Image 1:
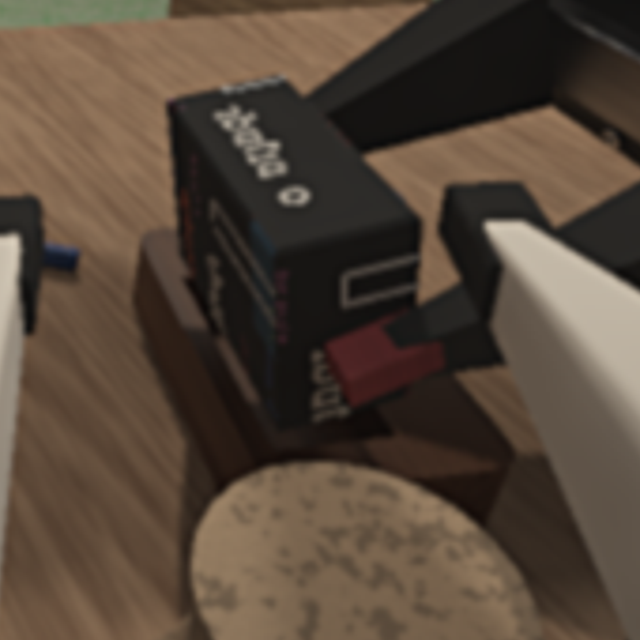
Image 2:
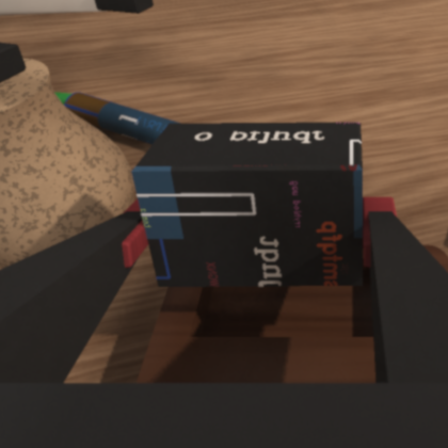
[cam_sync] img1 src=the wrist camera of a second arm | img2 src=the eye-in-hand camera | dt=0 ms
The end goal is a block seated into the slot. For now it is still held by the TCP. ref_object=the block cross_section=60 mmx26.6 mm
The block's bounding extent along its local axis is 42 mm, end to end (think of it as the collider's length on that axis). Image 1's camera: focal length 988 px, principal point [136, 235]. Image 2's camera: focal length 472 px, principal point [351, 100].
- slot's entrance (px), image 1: [279, 349]
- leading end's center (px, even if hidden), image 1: [282, 321]
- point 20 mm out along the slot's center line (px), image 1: [297, 275]
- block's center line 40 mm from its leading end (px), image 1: [279, 157]
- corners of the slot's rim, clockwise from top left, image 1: [180, 277], [282, 272], [397, 436], [274, 449]
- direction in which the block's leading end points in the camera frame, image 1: [0.10, 0.82, 0.57]
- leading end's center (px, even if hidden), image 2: [267, 256]
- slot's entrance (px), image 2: [292, 295]
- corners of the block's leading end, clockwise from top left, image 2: [189, 231], [358, 230], [359, 285], [163, 286]
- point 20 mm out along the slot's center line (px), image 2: [287, 259]
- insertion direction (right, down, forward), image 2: [0.00, 0.79, 0.61]
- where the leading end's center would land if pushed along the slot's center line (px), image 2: [272, 280]
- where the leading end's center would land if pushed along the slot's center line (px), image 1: [270, 372]
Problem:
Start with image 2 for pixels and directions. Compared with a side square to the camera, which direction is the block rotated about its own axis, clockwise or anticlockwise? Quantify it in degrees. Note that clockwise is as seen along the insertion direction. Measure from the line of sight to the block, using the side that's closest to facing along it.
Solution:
clockwise, 13°
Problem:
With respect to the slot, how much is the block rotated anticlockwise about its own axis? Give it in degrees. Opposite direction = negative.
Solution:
0
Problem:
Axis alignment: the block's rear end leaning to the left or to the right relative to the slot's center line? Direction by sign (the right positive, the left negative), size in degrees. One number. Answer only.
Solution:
+3
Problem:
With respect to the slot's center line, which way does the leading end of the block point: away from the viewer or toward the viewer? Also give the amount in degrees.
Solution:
toward, 13°
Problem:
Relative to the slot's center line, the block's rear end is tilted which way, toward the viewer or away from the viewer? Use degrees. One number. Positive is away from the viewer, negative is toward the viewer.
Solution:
+13
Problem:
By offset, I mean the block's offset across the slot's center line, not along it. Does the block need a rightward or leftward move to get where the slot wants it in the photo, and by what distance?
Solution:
Rightward, 6 mm
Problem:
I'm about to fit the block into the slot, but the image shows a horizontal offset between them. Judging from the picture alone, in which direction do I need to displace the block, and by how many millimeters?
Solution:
Right, 6 mm.
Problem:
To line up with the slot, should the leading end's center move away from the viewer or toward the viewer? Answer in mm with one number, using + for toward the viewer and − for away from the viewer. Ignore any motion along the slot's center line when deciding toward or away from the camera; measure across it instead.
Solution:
+7
